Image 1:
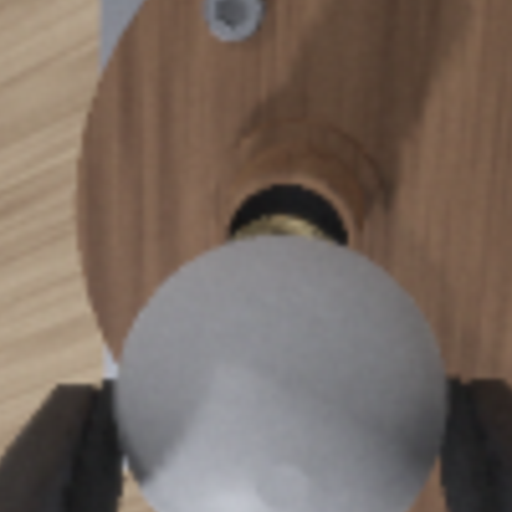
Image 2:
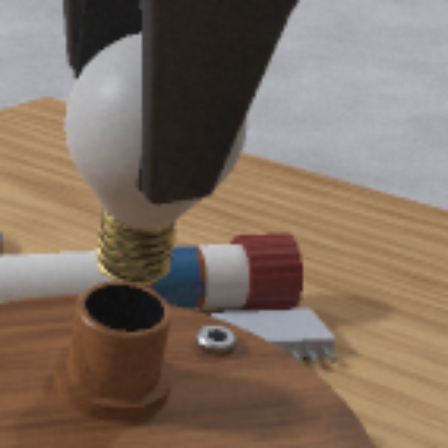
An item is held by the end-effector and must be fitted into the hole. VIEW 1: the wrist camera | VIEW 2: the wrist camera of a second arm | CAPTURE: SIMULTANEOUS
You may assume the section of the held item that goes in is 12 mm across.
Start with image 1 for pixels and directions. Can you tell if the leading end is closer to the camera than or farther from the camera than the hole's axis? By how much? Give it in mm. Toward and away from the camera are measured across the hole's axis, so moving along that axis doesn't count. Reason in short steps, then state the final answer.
Image 1: leading end at (280, 269), hole at (287, 242)
Image 2: leading end at (132, 263), hole at (124, 307)
Let g be the gap along the axis, d the offset away from image 1's camera, and s the offset to the right in image 1
s ≈ 0.0 mm
In image 1 it looks 2.7 mm out along the axis: 0.32 g + 0.95 d = 2.7
In image 2 it looks 7.1 mm out along the axis: 0.81 g - 0.12 d - 0.57 s = 7.1
Solving: g = 8.7 mm, d = -0.1 mm
Answer: closer, 0.1 mm

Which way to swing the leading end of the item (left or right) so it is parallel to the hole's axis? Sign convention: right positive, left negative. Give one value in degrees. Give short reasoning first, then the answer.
Leading end at (280, 269)
30 mm back along its center line: (281, 416)
If it were straight, that would be at (245, 397)
The difference has a component of 40.2 px right
At about 12.87 px/mm, that's 40.2 / 12.87 = 3.1 mm
Its tail end leans asin(3.1 / 30) = 6° that way, so its leading end points left
Answer: 6

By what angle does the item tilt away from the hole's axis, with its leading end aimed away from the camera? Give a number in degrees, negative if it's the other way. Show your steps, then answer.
If it were straight, the item would be seen about 20° from end-on
It's seen about 22° from end-on
Its tail end leans 22 - 20 = 2° farther from the camera, so its leading end points closer to the camera
Answer: -2
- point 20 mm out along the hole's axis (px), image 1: (268, 311)
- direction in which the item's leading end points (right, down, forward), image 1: [-0.02, -0.43, 0.90]
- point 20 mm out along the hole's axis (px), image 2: (142, 203)
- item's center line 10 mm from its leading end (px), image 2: (140, 214)
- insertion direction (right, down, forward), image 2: [-0.04, 0.77, 0.63]
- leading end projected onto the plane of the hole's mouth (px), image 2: (125, 307)
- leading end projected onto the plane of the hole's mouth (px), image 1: (287, 242)

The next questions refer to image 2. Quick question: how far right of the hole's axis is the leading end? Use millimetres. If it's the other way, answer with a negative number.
0.1

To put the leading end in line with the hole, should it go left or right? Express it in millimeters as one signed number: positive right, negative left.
-0.1
